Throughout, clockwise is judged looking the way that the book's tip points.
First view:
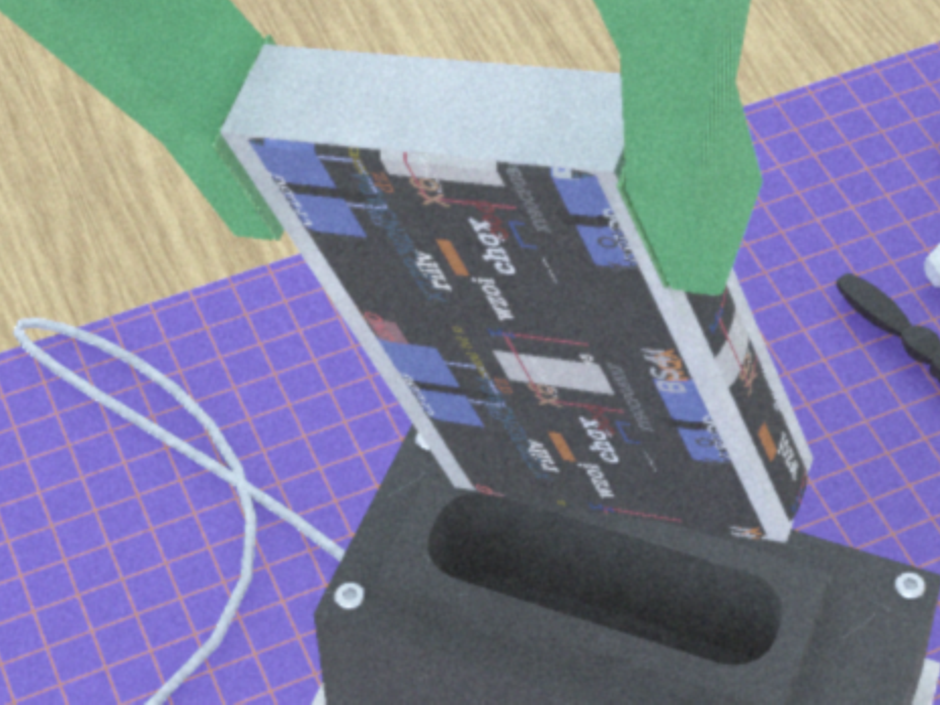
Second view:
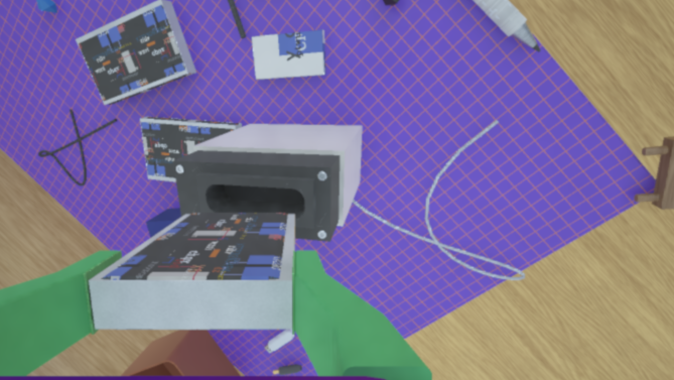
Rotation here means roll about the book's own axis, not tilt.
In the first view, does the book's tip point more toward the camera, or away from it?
away
